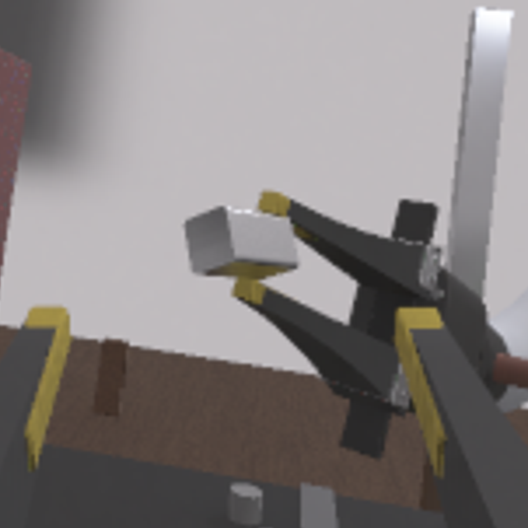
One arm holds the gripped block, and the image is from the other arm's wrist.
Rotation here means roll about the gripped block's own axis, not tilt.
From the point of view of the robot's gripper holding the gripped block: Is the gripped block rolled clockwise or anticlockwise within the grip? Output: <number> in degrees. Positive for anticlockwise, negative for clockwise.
-25
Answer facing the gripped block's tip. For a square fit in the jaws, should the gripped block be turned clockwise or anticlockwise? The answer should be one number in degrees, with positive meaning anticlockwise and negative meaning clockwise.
-25
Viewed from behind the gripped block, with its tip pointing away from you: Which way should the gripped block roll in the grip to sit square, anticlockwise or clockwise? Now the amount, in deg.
25° anticlockwise
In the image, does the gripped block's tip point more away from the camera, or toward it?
toward
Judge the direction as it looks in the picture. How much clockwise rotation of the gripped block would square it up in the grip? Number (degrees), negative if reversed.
+25
